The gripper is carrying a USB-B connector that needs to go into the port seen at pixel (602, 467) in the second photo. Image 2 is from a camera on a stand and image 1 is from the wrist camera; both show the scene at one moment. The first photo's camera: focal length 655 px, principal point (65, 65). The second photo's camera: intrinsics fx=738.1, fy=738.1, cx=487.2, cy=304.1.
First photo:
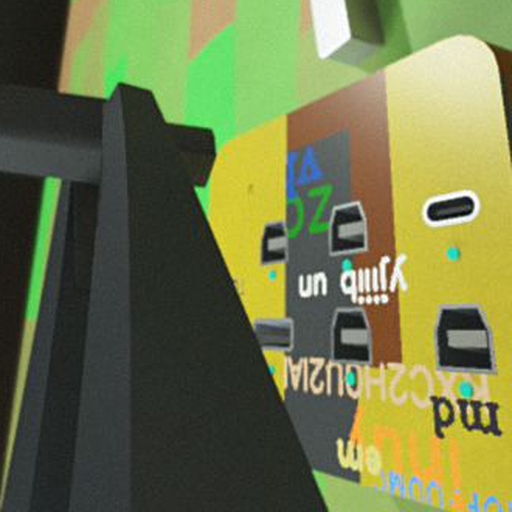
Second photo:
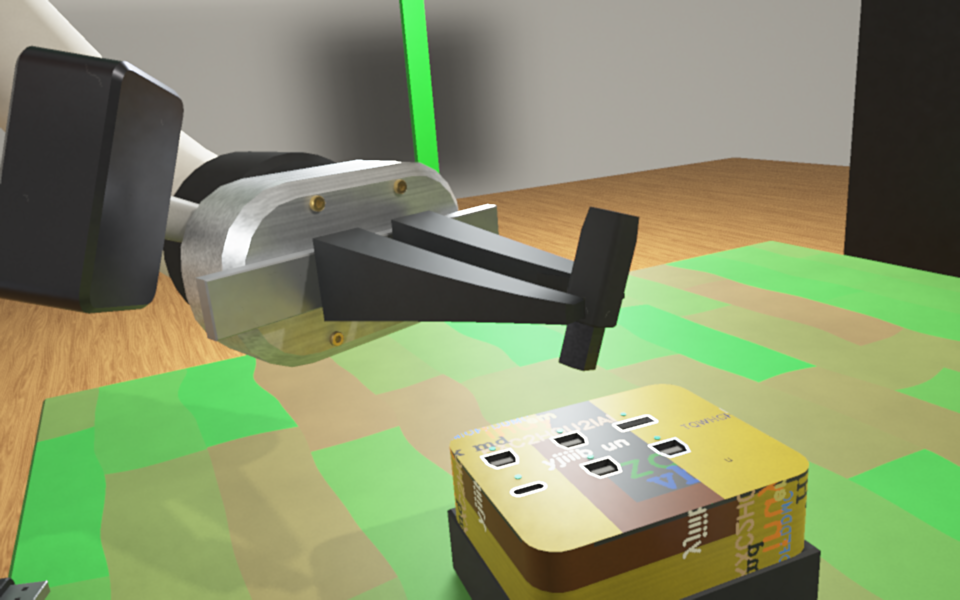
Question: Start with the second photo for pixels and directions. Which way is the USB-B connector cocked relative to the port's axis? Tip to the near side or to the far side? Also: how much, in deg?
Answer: near side, 9.2°
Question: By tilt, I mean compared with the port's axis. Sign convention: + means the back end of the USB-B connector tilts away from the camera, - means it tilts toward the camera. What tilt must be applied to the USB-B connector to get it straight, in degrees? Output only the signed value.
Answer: -9.2
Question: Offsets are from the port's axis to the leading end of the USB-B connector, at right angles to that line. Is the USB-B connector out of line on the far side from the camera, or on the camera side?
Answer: On the camera side, 7.6 mm.
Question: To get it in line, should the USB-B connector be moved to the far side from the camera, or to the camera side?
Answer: To the far side from the camera, 7.6 mm.
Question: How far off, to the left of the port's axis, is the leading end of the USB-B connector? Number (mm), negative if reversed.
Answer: 5.5
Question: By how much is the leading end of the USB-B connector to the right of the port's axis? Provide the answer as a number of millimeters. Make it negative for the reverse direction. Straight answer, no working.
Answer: -5.5
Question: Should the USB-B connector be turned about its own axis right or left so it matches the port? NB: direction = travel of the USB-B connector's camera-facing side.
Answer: left
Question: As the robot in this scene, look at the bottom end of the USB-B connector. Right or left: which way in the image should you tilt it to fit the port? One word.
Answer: right
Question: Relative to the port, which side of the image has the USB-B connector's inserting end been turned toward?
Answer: Left
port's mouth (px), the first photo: (347, 228)
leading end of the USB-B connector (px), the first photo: (210, 155)
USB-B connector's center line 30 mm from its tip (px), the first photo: (30, 130)
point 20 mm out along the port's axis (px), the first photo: (253, 205)
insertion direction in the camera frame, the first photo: [0.94, 0.26, 0.23]
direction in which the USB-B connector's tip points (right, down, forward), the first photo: [0.99, 0.13, -0.04]
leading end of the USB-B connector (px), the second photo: (578, 366)
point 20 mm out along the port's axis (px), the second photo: (600, 402)
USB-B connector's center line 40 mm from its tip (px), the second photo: (614, 213)
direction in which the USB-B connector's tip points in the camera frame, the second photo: [-0.20, 0.96, 0.17]
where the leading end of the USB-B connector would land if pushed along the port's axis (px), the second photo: (582, 482)
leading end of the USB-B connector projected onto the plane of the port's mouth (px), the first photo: (380, 199)
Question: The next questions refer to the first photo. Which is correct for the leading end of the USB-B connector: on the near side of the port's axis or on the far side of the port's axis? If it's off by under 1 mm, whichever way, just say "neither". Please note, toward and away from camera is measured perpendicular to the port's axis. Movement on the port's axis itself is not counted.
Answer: near side
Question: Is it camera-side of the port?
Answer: Yes.
